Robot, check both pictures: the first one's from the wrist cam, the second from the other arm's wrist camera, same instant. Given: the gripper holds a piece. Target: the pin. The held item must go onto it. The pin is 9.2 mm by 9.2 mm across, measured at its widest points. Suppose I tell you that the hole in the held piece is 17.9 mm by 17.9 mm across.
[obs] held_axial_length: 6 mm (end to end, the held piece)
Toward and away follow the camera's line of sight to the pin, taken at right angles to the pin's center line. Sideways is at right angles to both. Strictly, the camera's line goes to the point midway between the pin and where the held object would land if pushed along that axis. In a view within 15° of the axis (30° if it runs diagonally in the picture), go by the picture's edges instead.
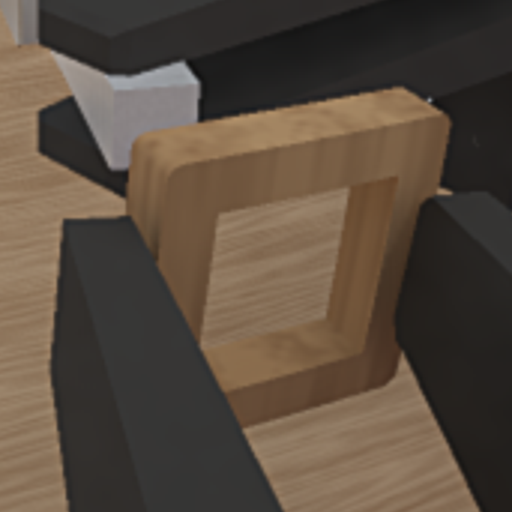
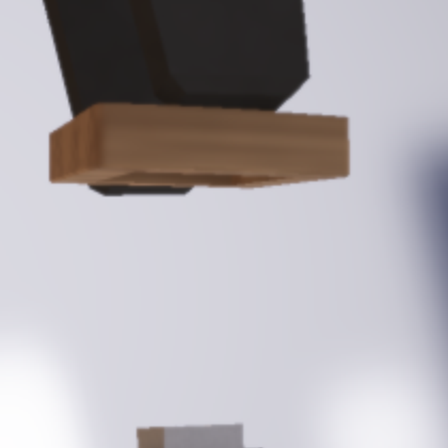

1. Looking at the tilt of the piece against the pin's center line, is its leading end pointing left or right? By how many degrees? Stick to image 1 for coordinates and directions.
Left, 11°
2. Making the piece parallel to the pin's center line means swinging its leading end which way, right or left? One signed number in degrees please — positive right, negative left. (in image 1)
+11
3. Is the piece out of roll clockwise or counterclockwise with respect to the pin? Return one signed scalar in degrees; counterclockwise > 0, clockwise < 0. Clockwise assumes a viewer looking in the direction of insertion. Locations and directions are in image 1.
-2
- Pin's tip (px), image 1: (155, 127)
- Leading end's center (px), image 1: (258, 254)
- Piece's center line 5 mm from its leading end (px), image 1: (289, 282)
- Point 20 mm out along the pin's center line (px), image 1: (212, 222)
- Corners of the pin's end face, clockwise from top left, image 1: (114, 90), (199, 83), (194, 162), (111, 169)
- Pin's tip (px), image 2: (188, 425)
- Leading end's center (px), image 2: (188, 179)
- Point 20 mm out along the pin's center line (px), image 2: (181, 246)
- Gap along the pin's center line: 27.3 mm
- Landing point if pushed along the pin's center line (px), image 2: (201, 425)
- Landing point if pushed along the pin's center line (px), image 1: (173, 119)
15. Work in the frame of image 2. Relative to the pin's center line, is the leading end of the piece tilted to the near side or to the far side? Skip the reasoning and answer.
Far side
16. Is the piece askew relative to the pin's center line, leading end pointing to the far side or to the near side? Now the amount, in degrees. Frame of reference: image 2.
Far side, 12°
